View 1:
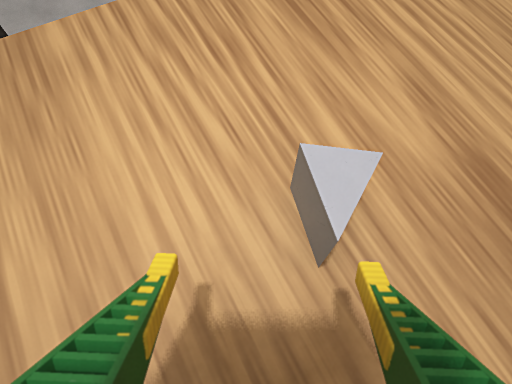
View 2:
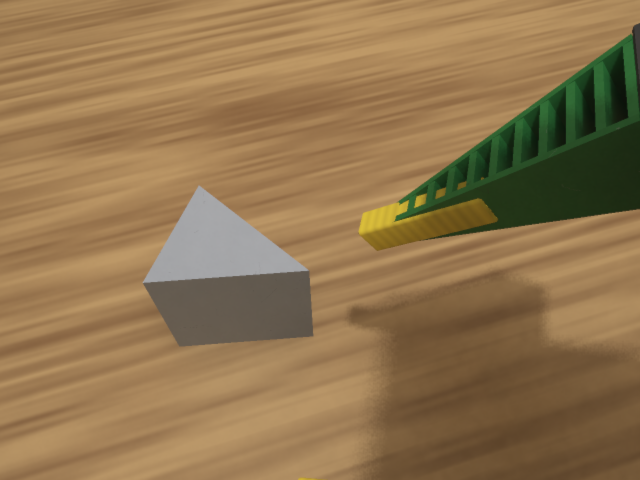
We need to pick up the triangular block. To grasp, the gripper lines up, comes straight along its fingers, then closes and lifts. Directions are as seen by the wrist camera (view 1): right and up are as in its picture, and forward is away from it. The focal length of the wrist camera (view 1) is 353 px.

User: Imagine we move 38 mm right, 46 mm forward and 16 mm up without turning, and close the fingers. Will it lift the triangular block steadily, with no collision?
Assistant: Yes.
